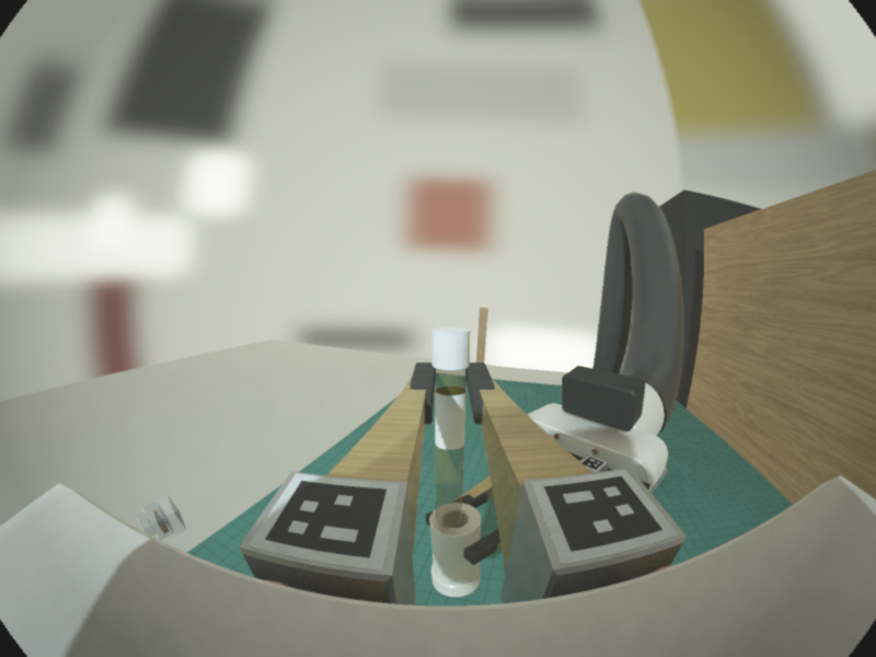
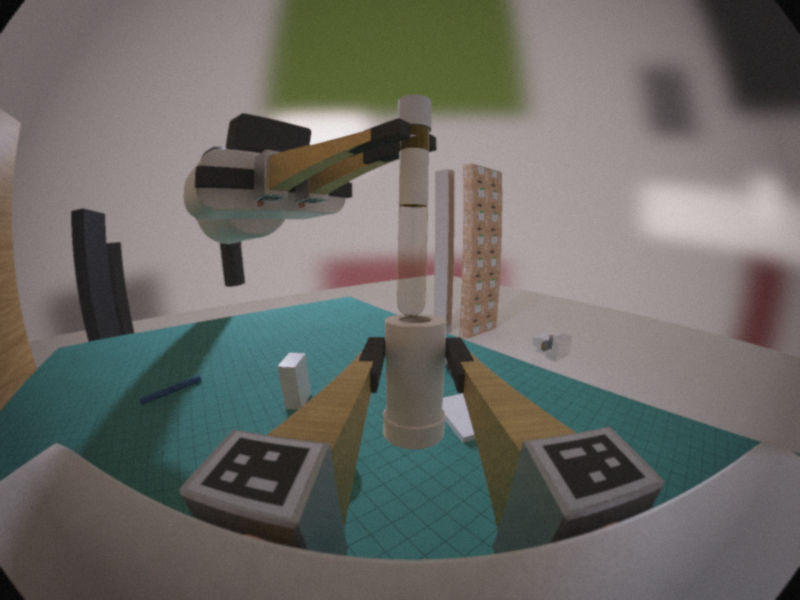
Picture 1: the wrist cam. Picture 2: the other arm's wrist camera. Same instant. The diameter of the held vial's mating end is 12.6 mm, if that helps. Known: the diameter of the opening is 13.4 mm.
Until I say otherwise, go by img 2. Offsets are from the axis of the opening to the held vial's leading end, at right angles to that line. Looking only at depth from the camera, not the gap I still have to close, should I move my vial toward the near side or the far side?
Toward the near side.
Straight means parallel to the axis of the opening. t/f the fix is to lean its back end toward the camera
false
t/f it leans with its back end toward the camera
true
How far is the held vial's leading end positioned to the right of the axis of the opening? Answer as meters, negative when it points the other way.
-0.0021
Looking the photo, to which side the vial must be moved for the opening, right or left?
Right
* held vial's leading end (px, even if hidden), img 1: [448, 525]
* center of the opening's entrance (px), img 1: [455, 518]
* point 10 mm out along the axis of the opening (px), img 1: [455, 504]
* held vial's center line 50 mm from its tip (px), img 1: [449, 440]
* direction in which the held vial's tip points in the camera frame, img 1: [0.00, 0.99, 0.13]
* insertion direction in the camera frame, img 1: [0.04, 0.98, 0.19]
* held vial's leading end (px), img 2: [410, 316]
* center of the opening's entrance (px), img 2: [415, 319]
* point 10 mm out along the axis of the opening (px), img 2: [415, 296]
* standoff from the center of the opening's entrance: 0.0002 m
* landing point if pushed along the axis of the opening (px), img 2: [410, 316]
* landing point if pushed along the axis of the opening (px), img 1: [448, 525]
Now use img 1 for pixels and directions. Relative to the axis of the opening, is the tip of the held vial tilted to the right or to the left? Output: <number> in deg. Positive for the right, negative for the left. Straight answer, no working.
-2
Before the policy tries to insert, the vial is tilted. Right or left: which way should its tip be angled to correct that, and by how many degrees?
Right, 2 degrees
